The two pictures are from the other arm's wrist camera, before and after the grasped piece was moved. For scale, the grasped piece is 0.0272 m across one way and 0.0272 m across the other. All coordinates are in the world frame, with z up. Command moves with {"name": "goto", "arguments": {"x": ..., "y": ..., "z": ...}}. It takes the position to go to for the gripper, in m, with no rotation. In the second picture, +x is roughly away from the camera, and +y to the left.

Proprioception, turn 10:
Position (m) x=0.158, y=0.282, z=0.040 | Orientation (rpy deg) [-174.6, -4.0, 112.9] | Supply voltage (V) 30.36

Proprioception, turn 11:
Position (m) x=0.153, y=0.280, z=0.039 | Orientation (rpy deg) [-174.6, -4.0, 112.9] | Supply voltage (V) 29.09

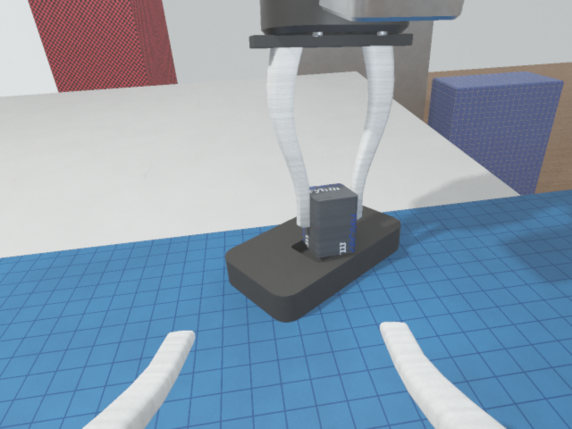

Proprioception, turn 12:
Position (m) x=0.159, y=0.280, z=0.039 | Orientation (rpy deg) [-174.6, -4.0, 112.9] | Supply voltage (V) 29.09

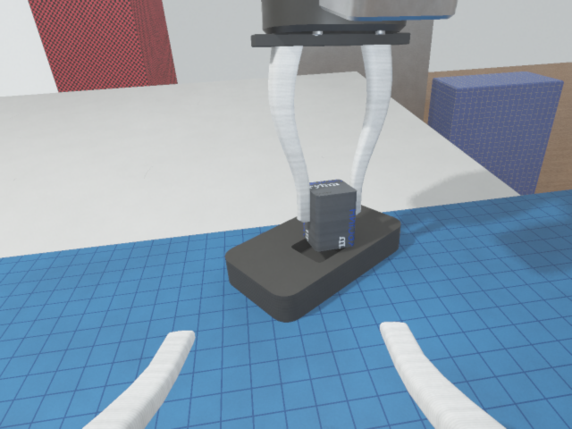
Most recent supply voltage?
29.09 V
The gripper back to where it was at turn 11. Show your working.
Now at x=0.159, y=0.280, z=0.039
Move by x=-0.006, y=0.000, z=0.000
x: 0.159 - 0.006 = 0.153
y: 0.280 + 0.000 = 0.280
z: 0.039 + 0.000 = 0.039
Final answer: {"name": "goto", "arguments": {"x": 0.153, "y": 0.280, "z": 0.039}}
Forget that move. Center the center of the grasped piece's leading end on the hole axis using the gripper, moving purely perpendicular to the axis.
{"name": "goto", "arguments": {"x": 0.155, "y": 0.286, "z": 0.039}}
